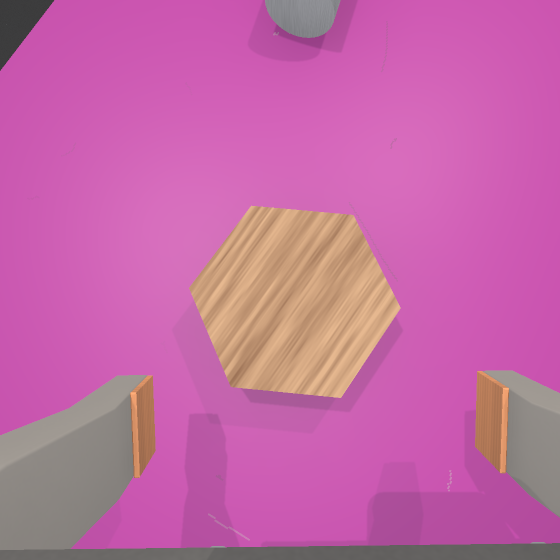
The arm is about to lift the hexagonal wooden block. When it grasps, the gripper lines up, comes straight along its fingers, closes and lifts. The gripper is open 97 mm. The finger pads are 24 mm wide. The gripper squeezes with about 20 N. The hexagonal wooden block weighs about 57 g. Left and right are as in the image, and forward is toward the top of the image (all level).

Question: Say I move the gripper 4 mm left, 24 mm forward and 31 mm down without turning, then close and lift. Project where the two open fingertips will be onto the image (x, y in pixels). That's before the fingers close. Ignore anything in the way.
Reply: (172, 337) and (424, 334)

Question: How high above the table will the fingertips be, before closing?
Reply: 17 mm

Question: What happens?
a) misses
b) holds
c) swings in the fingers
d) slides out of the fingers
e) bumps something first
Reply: b

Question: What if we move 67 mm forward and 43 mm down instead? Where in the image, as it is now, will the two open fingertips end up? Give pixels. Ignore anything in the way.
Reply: (192, 236) and (417, 234)

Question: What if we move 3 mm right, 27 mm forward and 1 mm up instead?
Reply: (167, 323) and (478, 320)

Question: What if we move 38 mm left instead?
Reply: (28, 413) and (348, 408)
